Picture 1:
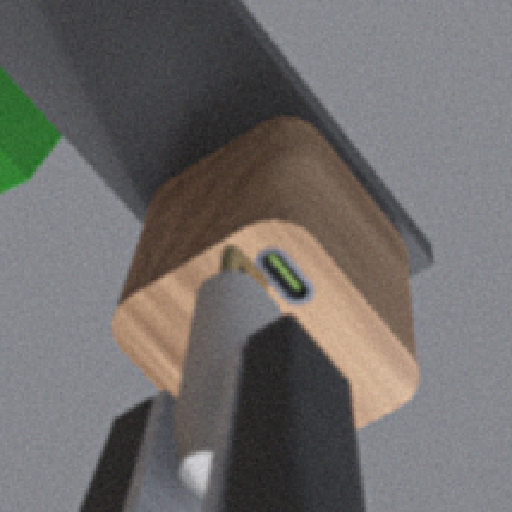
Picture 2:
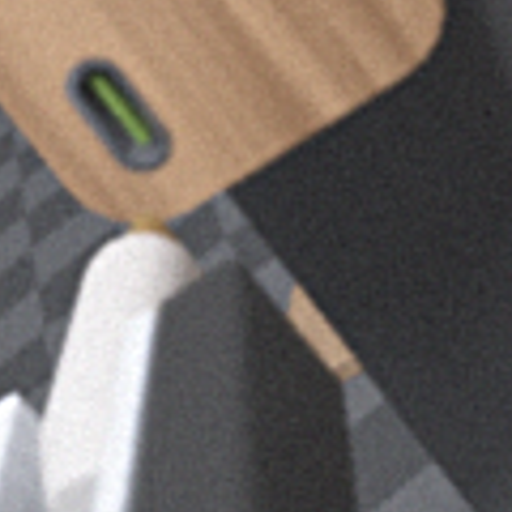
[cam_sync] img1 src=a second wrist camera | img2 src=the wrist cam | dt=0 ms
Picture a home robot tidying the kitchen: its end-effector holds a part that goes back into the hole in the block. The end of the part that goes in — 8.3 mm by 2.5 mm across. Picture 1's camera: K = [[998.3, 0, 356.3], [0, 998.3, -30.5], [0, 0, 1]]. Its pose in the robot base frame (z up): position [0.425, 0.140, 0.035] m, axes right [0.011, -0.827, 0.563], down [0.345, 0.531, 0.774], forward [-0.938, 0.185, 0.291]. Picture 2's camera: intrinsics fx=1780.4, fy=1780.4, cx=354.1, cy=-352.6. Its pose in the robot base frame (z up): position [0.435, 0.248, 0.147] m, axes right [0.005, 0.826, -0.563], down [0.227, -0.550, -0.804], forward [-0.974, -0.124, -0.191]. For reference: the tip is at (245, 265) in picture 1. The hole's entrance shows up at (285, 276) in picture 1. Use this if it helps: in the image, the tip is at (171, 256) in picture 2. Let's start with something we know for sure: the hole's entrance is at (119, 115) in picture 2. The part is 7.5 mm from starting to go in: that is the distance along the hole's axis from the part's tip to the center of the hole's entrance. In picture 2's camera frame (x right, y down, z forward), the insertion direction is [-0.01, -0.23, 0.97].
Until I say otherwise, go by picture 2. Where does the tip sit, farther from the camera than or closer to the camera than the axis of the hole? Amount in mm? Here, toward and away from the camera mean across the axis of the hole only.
Farther, 6 mm

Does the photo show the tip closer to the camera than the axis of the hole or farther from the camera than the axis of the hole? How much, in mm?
Farther, 6 mm

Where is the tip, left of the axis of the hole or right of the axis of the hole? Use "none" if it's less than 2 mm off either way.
Right

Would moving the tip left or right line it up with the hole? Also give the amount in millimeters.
Left, 6 mm

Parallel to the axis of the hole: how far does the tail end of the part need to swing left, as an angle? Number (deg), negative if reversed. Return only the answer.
-1
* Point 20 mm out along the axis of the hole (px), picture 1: (275, 382)
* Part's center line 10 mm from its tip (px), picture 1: (238, 322)
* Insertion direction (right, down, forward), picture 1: [-0.01, -0.35, 0.94]
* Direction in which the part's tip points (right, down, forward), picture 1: [-0.01, -0.41, 0.91]
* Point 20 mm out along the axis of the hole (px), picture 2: (81, 262)
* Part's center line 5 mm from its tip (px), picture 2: (164, 291)
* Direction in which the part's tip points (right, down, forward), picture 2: [0.00, -0.16, 0.99]
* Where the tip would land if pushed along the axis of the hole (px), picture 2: (180, 202)
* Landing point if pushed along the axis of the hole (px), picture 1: (250, 231)

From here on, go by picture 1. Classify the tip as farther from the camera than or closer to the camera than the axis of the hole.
Closer

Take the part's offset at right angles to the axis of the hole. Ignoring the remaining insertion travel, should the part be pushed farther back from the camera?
Yes.
